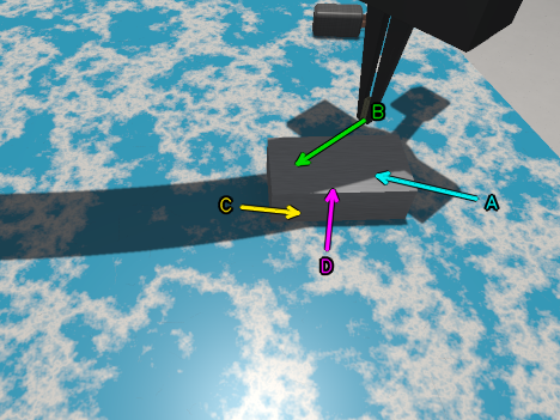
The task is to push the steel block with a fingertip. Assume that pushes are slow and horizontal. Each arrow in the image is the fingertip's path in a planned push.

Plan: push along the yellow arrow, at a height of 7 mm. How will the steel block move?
It slides, and turns counterclockwise by about 15° (seen from above).
